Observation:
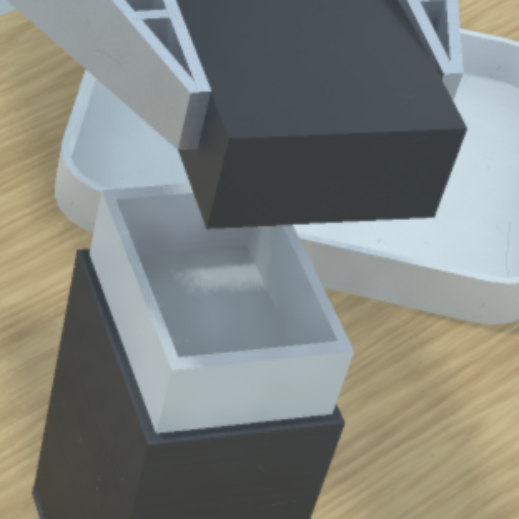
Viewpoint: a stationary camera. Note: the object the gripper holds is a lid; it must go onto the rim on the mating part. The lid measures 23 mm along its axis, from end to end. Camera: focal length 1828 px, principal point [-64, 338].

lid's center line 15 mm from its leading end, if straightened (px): [293, 62]
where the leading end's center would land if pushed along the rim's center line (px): [238, 265]
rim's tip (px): [223, 267]
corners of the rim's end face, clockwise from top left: [101, 190], [269, 176], [354, 351], [171, 370]
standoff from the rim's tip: 41.0 mm
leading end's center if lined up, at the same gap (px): [261, 123]
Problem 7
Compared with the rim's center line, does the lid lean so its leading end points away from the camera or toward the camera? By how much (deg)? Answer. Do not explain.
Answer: 0°
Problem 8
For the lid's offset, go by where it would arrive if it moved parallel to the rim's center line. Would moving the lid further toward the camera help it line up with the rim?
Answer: Yes
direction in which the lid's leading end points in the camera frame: [-0.08, 0.69, 0.72]
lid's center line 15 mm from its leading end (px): [293, 62]
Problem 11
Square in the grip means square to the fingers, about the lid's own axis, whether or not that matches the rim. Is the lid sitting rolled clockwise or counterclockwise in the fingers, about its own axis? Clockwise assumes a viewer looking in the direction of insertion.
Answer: clockwise
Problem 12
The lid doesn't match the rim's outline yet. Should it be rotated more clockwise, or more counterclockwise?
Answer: It should be rotated more counterclockwise.
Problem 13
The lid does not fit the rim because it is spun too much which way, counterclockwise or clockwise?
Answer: clockwise
